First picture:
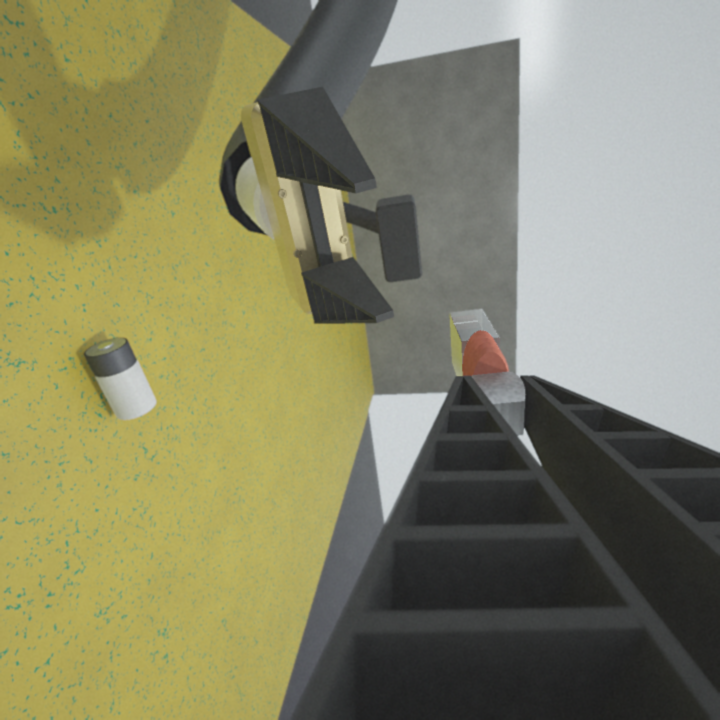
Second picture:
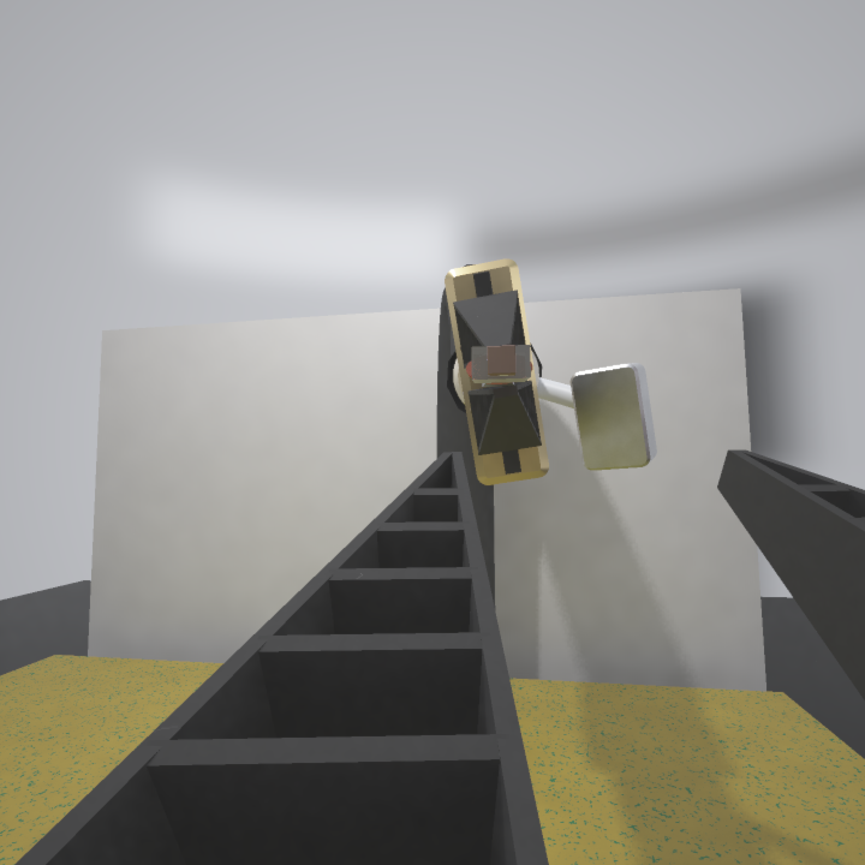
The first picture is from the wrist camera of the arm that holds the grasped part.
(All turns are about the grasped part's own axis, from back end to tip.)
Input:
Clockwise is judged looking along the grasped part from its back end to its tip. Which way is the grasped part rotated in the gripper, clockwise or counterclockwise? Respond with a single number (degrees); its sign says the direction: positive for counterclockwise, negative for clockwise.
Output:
8
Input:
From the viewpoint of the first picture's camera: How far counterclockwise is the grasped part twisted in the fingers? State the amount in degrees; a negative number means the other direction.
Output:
8
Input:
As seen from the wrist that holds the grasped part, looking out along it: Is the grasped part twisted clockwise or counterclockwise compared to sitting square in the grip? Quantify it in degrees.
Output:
Counterclockwise, 8 degrees
